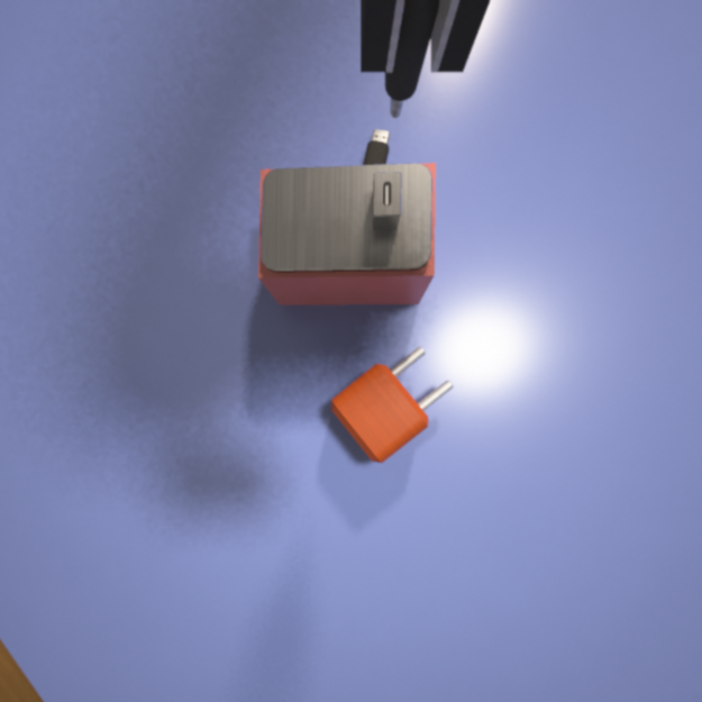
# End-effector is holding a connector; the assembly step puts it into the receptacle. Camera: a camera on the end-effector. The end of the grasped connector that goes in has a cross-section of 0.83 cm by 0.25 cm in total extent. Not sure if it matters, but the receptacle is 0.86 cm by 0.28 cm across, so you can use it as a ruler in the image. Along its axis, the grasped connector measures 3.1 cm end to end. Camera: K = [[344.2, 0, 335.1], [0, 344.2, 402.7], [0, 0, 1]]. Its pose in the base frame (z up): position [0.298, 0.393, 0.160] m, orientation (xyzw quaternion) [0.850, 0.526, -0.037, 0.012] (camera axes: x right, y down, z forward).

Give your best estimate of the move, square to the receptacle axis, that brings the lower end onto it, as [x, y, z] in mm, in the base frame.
[1.6, -0.3, 0.0]
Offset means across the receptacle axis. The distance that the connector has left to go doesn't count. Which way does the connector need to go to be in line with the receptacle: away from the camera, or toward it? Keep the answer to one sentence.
It needs to go toward the camera.
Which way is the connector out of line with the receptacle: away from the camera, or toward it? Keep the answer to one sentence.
It is out of line away from the camera.
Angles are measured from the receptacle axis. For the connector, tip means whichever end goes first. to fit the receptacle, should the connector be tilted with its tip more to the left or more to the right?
right
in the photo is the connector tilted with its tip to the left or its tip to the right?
left
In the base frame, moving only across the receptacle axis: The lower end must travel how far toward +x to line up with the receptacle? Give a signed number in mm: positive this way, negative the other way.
+1.6
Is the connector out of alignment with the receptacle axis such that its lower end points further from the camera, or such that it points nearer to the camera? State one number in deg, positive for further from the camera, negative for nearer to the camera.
+7
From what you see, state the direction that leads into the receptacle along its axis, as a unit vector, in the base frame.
[0.00, 0.00, -1.00]
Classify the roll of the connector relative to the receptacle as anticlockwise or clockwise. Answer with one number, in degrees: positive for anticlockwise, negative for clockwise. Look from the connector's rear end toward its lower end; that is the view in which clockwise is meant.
+1
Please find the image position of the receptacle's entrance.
(387, 193)
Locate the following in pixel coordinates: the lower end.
(395, 100)
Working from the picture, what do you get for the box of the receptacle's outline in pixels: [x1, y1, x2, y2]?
[382, 181, 391, 205]
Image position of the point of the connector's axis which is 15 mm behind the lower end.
(407, 43)
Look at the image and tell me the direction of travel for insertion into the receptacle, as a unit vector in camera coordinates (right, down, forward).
[0.08, 0.02, 1.00]
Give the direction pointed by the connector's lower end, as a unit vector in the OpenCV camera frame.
[0.01, -0.11, 0.99]
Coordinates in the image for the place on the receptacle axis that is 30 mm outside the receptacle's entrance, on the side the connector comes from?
(395, 120)
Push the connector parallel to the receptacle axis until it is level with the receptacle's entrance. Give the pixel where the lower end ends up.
(385, 189)
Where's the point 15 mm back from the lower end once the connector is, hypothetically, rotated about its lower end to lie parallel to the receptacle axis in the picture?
(402, 33)
